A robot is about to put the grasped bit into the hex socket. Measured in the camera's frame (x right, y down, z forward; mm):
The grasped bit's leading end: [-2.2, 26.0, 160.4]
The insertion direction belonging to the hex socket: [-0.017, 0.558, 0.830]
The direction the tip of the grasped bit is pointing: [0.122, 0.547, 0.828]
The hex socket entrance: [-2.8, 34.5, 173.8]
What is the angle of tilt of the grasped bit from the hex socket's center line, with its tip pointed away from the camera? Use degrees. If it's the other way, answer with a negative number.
0.4

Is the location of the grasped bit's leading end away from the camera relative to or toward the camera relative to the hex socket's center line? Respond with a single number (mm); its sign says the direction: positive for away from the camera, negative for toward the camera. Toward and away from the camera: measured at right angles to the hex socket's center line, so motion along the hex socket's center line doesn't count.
-0.4

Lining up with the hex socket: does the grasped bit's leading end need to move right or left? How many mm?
Left, 0.3 mm

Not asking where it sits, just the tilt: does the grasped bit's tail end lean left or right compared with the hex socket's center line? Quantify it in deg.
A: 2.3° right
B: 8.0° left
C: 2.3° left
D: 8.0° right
B
